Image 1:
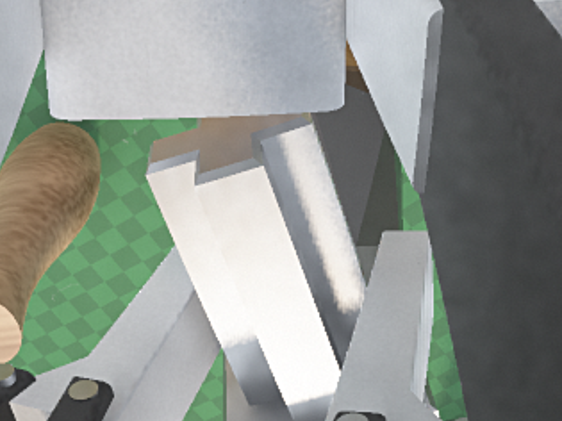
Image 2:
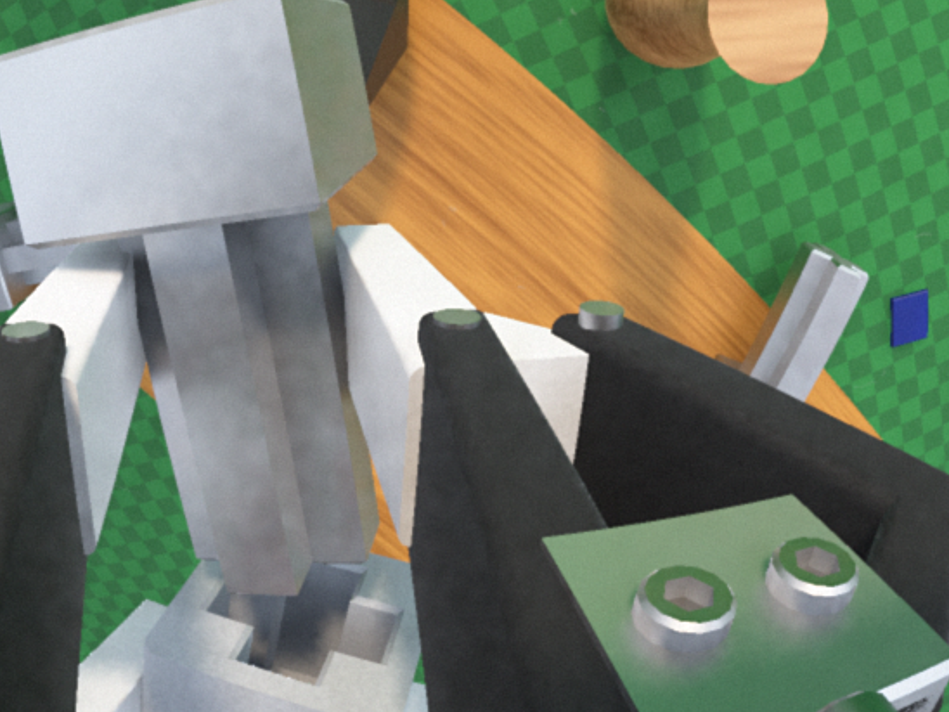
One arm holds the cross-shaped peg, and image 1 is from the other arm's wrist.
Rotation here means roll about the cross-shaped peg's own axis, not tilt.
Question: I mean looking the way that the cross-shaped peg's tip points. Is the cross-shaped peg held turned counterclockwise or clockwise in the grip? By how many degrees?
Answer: 20° clockwise
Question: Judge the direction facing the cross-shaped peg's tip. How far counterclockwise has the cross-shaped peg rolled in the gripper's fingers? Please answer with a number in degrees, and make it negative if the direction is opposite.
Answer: 20
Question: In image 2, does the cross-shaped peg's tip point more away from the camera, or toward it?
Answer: away
